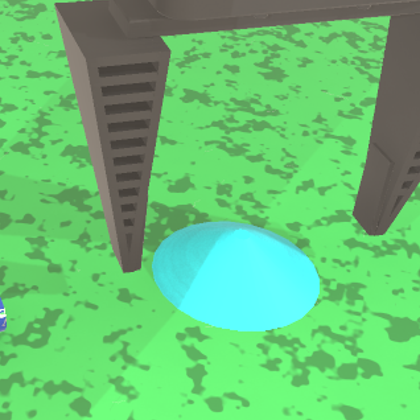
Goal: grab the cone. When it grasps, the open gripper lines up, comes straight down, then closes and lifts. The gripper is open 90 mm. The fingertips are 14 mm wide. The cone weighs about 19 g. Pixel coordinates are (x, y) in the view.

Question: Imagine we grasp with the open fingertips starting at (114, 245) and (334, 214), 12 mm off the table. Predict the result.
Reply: It slips out of the fingers as they lift.
